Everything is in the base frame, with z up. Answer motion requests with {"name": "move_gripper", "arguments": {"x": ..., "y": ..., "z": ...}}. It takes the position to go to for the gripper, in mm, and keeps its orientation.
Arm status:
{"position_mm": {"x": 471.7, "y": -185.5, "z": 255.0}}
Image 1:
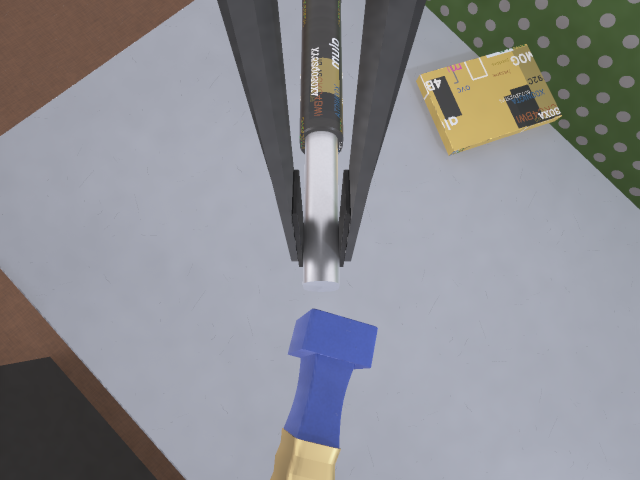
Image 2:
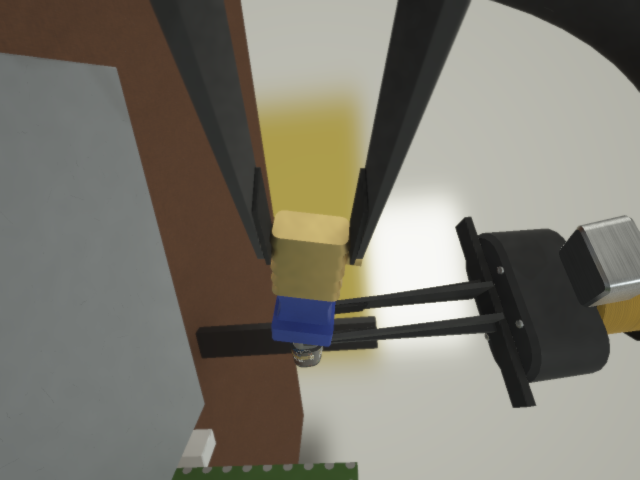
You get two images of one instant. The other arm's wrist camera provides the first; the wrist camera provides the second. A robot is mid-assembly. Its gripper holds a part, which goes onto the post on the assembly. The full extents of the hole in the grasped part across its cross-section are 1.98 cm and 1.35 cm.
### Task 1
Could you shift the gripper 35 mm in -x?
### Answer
{"name": "move_gripper", "arguments": {"x": 436.7, "y": -185.5, "z": 255.0}}
